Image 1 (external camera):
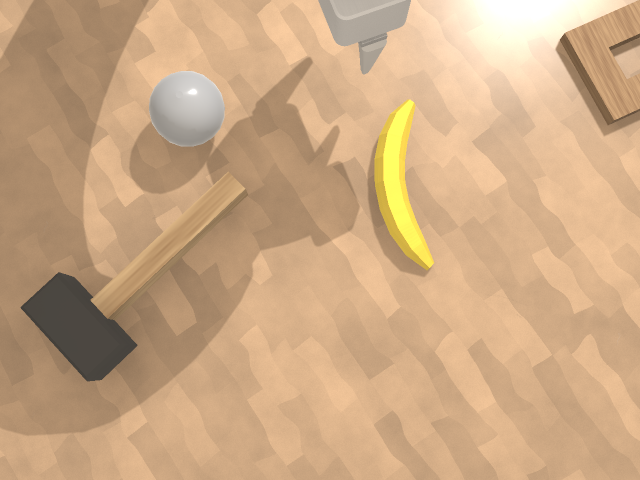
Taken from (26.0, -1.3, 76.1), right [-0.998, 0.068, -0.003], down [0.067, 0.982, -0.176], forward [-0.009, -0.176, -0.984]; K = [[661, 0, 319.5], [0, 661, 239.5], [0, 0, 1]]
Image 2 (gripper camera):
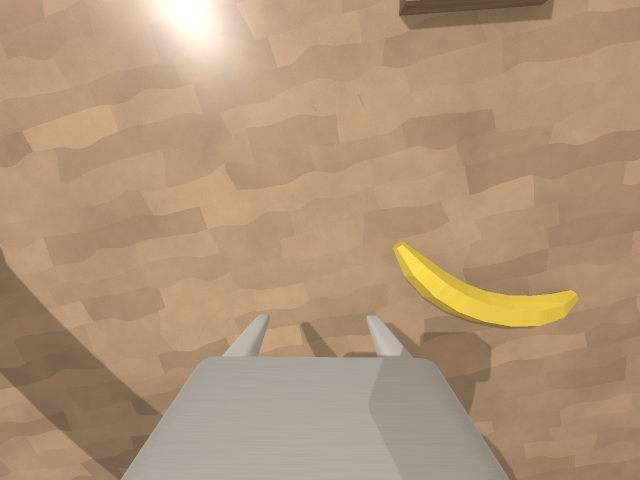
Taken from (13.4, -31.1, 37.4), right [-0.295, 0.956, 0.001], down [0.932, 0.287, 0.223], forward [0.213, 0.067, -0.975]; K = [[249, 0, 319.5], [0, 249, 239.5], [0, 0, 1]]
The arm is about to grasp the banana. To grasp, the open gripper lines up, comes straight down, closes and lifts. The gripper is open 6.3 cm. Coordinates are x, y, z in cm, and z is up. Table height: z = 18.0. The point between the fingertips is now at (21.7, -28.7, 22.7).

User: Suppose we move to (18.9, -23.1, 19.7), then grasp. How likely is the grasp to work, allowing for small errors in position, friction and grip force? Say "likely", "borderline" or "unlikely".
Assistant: unlikely

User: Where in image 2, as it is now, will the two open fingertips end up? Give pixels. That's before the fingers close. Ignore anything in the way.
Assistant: (358, 284) and (441, 285)

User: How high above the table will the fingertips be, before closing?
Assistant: 1.7 cm

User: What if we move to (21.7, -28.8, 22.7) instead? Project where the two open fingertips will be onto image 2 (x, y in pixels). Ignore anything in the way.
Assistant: (267, 317) and (364, 318)

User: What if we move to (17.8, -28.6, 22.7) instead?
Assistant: (287, 264) and (388, 265)

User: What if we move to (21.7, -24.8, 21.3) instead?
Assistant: (326, 321) and (414, 322)

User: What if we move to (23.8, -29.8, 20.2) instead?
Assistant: (254, 320) and (336, 321)

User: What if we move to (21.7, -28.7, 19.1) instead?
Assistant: (278, 293) and (358, 294)

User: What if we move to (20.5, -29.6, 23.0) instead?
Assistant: (259, 300) and (359, 301)

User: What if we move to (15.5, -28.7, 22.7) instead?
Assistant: (295, 228) and (400, 230)

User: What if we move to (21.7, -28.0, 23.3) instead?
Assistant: (278, 325) and (378, 326)
